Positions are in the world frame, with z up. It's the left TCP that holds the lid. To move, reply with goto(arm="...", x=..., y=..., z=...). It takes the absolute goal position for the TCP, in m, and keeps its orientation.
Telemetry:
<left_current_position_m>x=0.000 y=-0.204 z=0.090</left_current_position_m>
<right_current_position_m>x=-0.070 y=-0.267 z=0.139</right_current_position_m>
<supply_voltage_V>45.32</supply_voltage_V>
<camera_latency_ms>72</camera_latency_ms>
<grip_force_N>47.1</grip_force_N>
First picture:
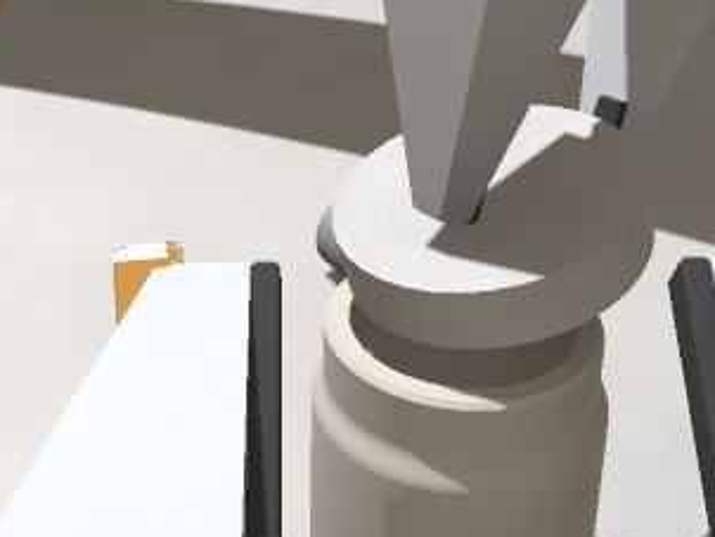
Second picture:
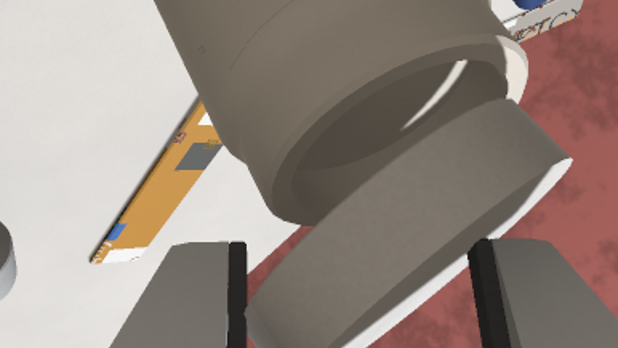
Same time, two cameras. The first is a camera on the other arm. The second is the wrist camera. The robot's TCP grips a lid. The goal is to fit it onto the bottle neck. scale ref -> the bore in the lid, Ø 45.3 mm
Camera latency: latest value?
72 ms
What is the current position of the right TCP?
x=-0.070 y=-0.267 z=0.139
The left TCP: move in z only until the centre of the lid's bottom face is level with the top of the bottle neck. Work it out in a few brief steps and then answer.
Now at x=0.000 y=-0.204 z=0.090
Move by x=0.000 y=0.000 z=-0.010
x: 0.000 + 0.000 = 0.000
y: -0.204 + 0.000 = -0.204
z: 0.090 - 0.010 = 0.080
Answer: goto(arm="left", x=0.000, y=-0.204, z=0.080)
